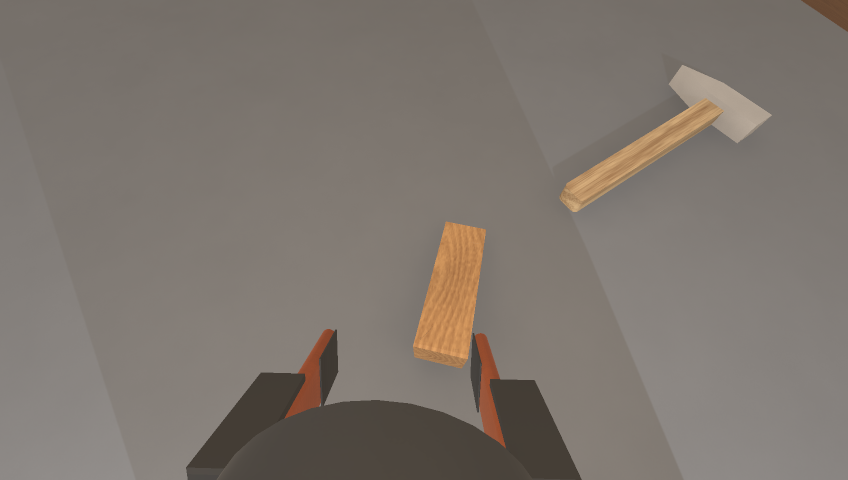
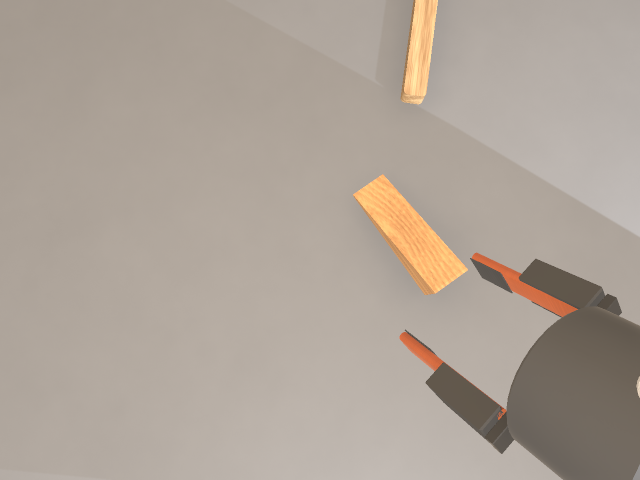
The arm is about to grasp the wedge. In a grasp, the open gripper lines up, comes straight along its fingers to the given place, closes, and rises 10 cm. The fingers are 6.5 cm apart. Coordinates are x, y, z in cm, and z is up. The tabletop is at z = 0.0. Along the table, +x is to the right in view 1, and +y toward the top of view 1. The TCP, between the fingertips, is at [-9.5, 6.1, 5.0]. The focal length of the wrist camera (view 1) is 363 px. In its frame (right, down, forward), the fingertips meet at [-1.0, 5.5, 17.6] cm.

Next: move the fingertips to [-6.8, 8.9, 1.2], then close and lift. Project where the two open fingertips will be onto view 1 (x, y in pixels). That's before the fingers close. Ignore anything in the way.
[399, 314] and [505, 317]

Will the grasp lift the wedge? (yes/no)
yes

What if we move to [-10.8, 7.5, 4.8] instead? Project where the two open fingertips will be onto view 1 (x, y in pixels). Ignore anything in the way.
[315, 323] and [443, 326]

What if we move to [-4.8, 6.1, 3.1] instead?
[433, 356] and [555, 359]

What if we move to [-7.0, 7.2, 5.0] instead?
[389, 327] and [519, 330]

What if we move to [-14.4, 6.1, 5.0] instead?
[237, 350] and [370, 354]
